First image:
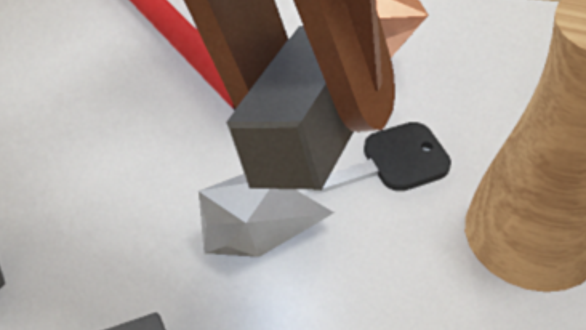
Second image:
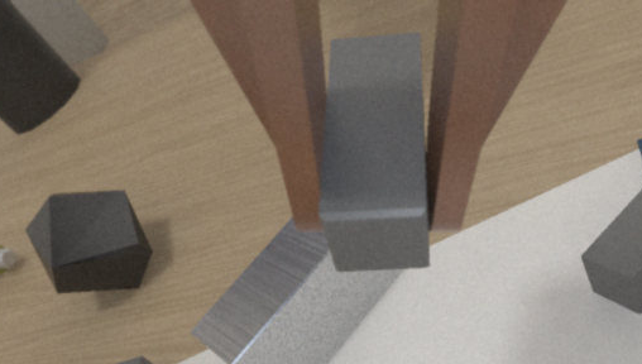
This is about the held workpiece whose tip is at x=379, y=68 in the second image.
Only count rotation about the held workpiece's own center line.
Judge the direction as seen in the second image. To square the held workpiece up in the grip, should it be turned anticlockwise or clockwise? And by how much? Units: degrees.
6° clockwise

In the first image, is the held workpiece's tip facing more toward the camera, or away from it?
Toward

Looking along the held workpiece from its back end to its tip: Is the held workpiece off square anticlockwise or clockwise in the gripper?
Anticlockwise
